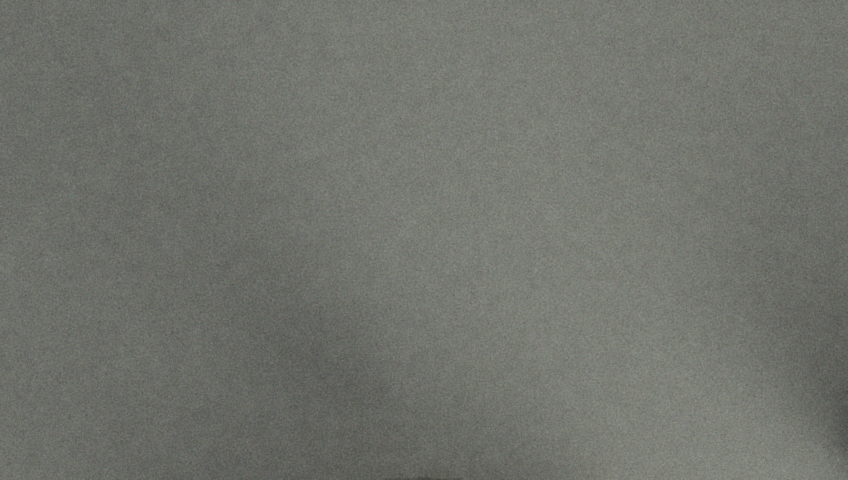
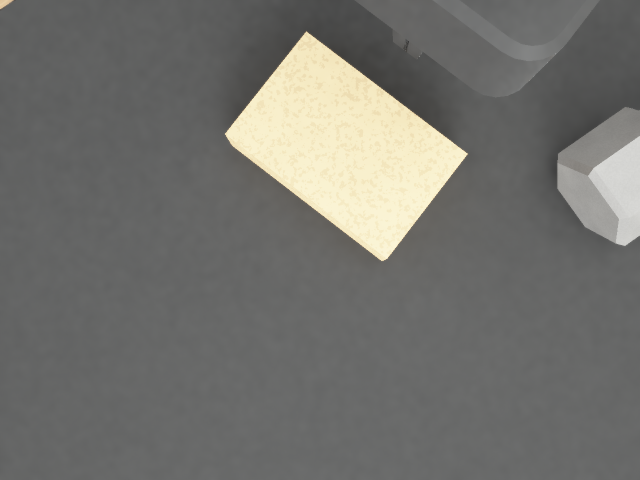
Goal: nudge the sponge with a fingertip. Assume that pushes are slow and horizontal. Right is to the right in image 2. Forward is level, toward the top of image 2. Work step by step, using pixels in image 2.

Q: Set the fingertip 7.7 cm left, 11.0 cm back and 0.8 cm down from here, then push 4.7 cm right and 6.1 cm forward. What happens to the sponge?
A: Center of mass: (345, 149)
Path: (256, 264) to (349, 145)
The line of the push goes through the center of mass.
That leaves almost no lever to turn it.
Answer: It slides along with almost no turn.
